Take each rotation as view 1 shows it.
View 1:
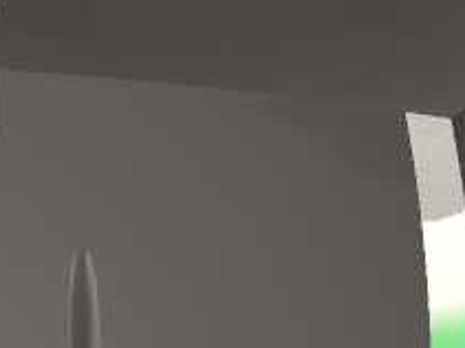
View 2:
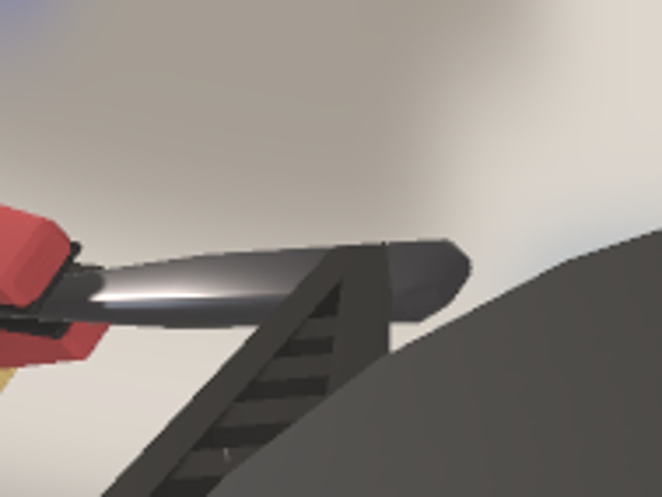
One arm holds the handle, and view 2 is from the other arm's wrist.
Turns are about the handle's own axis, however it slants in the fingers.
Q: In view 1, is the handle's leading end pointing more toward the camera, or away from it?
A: away
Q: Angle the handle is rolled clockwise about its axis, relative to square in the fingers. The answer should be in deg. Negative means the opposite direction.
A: -12
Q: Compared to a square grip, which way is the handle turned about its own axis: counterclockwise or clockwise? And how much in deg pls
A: 12° counterclockwise
